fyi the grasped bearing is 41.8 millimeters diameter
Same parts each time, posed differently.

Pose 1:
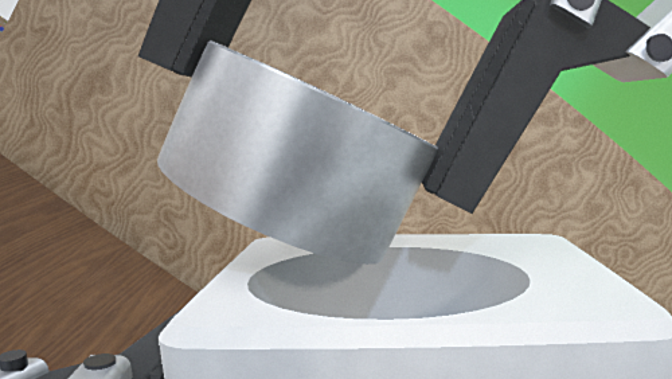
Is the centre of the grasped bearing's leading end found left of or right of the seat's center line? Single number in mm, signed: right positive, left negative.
-18.2
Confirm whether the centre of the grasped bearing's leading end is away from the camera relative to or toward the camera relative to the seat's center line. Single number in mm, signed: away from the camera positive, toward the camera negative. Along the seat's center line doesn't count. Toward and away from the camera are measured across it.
13.9
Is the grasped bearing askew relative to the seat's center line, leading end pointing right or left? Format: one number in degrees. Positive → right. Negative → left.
-27
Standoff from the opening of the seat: 9.6 mm

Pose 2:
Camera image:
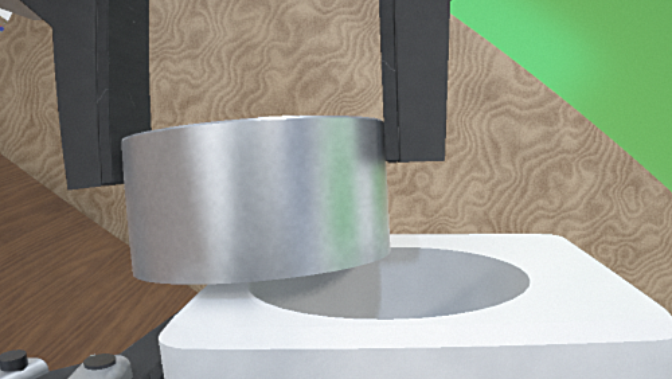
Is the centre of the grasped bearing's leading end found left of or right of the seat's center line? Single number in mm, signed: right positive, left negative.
-19.8
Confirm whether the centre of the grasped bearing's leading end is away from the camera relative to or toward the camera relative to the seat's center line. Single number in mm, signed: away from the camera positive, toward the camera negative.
7.9
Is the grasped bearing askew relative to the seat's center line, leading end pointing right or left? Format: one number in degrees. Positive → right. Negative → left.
2
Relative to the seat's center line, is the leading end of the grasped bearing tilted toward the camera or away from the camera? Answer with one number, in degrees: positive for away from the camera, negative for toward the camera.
-4
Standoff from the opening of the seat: 1.7 mm

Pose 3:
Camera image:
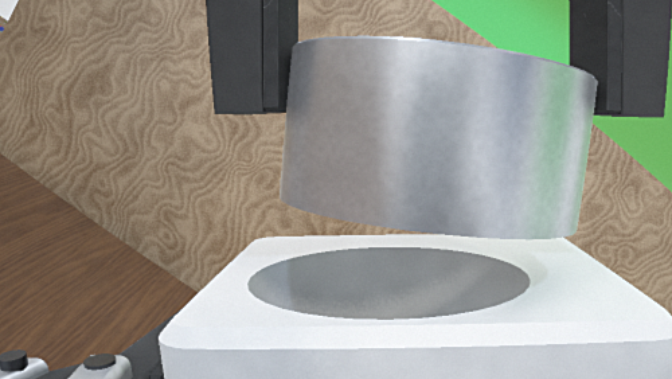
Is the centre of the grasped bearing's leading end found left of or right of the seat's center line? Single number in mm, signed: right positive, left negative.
5.9
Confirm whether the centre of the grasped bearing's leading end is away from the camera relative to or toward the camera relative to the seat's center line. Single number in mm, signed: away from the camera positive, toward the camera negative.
-3.8
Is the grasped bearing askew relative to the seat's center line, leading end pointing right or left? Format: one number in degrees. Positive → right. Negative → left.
-6
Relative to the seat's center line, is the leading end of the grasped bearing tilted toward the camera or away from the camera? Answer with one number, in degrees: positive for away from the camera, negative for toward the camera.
0
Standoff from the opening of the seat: 10.8 mm

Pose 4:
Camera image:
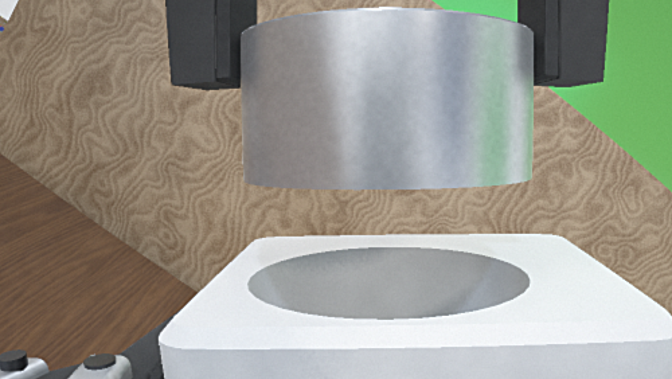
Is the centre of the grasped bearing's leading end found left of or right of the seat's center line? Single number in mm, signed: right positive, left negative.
0.0
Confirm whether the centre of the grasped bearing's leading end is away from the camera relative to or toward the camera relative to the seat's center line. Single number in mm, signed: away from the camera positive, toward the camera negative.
0.0
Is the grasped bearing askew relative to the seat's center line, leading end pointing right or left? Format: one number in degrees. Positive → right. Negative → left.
0
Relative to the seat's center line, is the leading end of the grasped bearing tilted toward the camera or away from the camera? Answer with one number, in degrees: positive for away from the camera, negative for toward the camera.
0
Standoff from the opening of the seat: 15.2 mm

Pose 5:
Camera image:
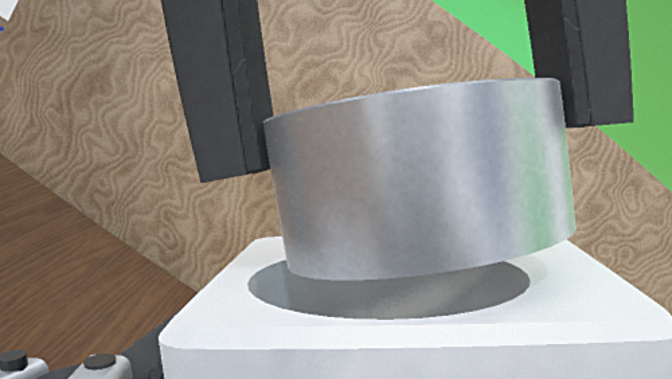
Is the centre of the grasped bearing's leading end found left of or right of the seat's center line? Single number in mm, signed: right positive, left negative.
6.2
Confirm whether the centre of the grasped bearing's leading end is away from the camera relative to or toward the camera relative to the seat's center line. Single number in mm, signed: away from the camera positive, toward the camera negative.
-2.3
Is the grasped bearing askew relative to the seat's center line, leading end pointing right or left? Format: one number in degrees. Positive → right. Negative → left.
8
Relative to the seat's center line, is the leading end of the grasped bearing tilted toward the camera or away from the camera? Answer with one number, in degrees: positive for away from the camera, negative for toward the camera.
-1
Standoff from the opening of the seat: 5.7 mm

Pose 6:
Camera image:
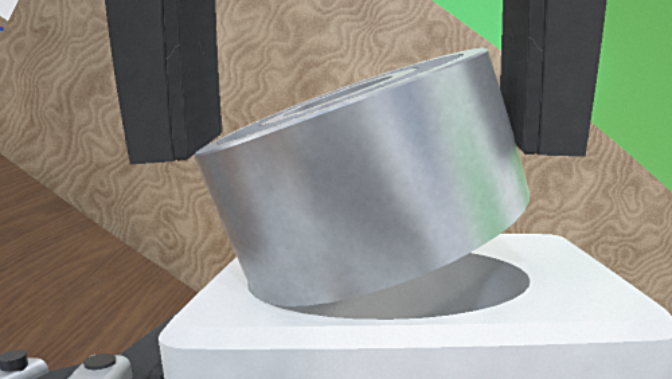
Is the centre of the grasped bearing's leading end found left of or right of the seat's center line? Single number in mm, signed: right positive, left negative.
-0.1
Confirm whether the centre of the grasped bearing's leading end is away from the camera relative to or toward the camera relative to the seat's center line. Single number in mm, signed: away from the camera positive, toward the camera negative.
-3.3
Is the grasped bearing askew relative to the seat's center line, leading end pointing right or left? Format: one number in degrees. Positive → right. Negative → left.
19
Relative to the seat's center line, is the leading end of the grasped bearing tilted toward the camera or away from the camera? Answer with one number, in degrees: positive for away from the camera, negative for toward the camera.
7
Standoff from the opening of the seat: 7.2 mm

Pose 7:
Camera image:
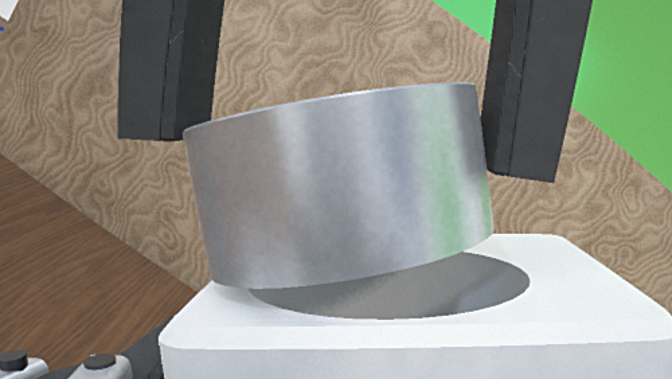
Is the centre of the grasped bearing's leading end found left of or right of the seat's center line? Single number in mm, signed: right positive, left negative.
-5.5
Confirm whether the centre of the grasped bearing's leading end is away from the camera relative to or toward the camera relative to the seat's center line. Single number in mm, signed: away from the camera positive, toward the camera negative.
-1.6
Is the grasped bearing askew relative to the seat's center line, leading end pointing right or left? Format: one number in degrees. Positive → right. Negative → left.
8
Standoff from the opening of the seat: 5.0 mm

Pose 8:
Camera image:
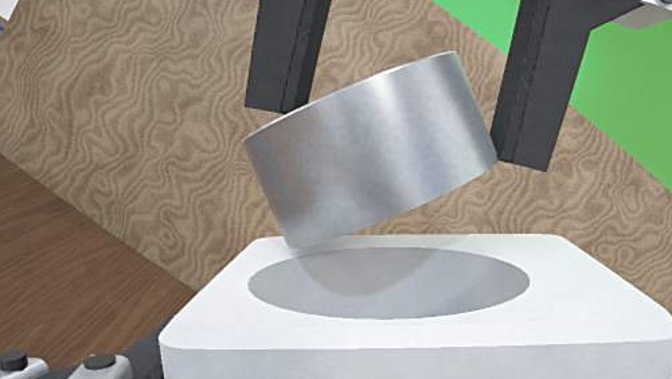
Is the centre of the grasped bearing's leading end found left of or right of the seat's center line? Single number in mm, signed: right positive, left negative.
0.6
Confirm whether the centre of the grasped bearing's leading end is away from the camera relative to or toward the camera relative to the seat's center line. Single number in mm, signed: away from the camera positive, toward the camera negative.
22.5
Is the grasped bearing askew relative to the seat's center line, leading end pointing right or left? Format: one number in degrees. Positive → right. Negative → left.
22
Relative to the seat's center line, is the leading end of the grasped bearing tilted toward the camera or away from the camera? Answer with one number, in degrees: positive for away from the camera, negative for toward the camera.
1
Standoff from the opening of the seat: 8.8 mm
